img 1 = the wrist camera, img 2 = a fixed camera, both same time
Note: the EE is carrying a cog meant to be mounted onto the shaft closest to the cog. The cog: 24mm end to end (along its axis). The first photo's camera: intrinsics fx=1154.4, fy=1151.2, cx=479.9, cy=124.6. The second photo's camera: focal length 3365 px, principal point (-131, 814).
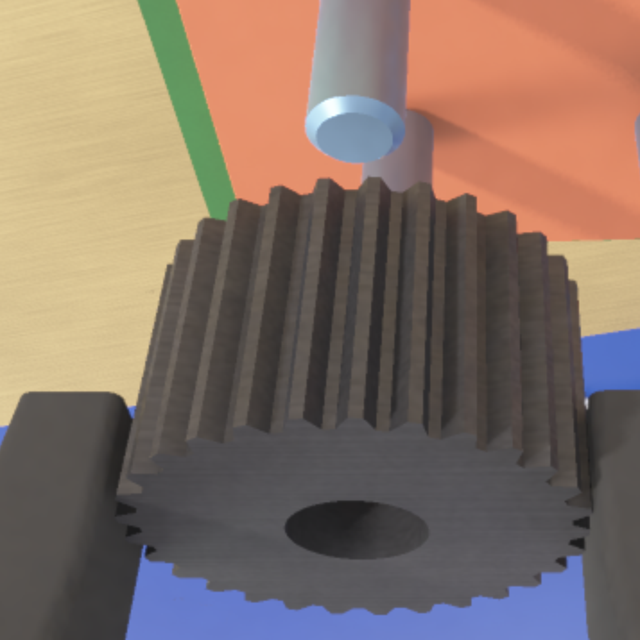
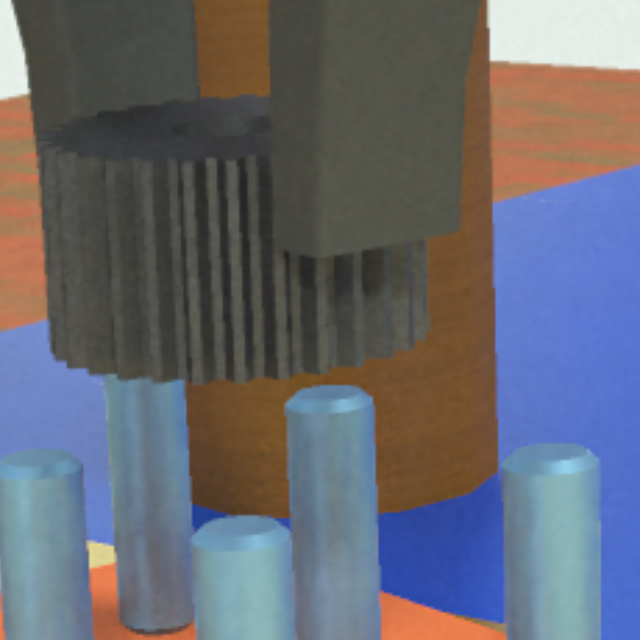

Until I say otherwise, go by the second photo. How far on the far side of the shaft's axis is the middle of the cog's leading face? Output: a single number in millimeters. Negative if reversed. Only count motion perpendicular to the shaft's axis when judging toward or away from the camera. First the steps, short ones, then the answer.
The second photo: leading end at (238, 338), shaft at (240, 526)
The first photo: leading end at (373, 306), shaft at (354, 138)
Let g be the gap along the axis, d the offset away from the second photo's camera, and s the offset to the right in the second photo
s ≈ 0.8 mm
In the second photo it looks 21.2 mm out along the axis: 0.96 g + 0.27 d = 21.2
In the first photo it looks 3.4 mm across the axis (right is positive): 0.91 d - 0.41 s = 3.4
Solving: g = 20.9 mm, d = 4.1 mm
=> +4.1
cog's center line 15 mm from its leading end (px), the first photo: (363, 440)
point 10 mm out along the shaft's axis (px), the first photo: (348, 207)
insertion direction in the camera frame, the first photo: [-0.01, -0.74, 0.67]
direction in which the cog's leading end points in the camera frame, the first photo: [0.00, -0.74, 0.67]
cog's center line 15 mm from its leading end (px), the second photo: (232, 206)
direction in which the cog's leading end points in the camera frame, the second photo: [0.08, 0.93, 0.35]
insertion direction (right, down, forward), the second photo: [0.09, 0.94, 0.34]
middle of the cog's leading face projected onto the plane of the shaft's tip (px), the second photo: (247, 516)
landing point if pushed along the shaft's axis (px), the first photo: (382, 154)
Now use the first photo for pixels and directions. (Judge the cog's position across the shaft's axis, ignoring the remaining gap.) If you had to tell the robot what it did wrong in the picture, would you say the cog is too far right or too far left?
I'd say it's too far right.
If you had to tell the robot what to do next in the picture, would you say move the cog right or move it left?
I'd say move it left.
